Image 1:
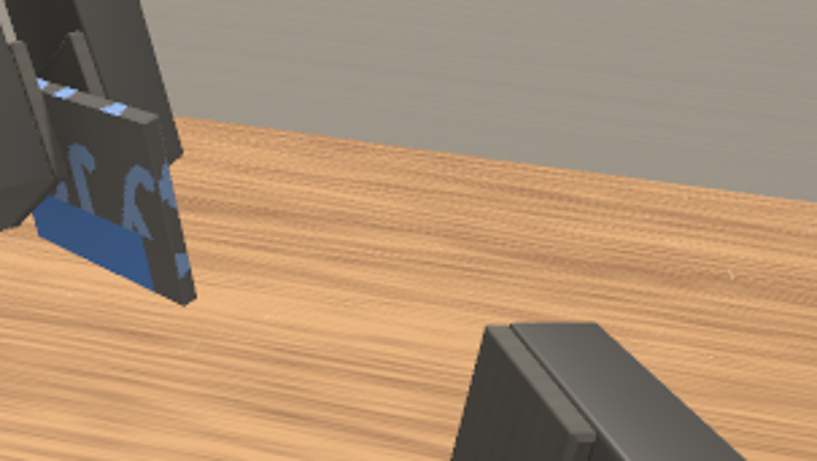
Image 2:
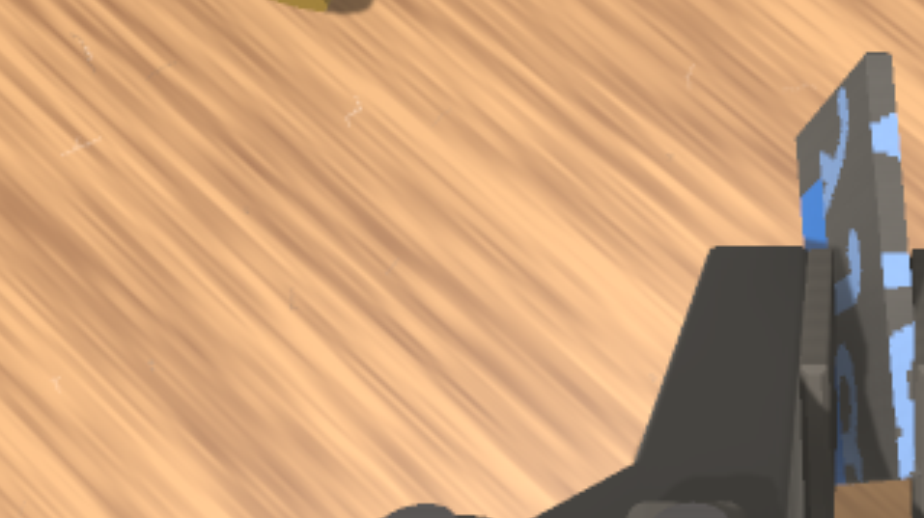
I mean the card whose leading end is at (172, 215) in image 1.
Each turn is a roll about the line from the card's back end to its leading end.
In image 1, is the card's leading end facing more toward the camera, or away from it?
toward
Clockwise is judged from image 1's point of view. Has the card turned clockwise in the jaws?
no
